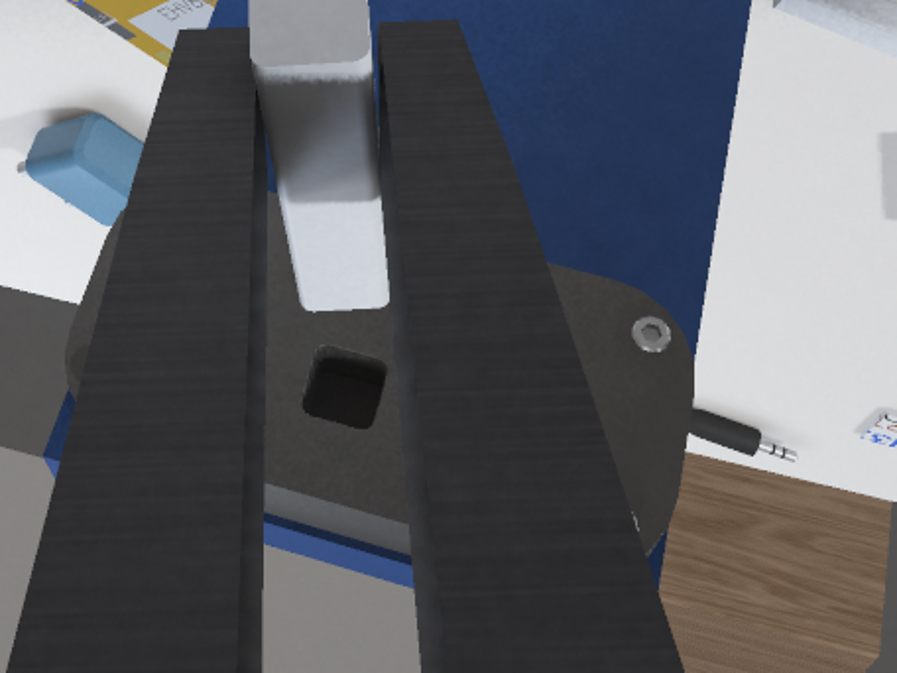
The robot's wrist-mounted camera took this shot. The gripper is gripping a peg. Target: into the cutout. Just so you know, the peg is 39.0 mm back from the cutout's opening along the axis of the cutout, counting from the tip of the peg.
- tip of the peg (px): (344, 267)
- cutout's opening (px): (344, 386)
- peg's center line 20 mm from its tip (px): (328, 153)
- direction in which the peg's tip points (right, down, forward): [0.08, 0.56, 0.82]
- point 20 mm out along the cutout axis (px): (343, 315)
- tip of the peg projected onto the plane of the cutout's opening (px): (345, 416)
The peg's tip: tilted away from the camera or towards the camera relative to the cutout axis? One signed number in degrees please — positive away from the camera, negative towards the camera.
-1
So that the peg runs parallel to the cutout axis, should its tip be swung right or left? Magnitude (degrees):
3° left
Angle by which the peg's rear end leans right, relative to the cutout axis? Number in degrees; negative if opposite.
-3
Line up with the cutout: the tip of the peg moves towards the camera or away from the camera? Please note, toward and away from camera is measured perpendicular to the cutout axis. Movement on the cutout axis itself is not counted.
away
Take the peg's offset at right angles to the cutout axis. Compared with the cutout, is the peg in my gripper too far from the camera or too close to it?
It's too close to the camera.
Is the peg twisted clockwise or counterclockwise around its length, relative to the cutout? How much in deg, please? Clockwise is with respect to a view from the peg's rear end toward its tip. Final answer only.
18° counterclockwise
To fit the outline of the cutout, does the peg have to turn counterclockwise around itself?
no
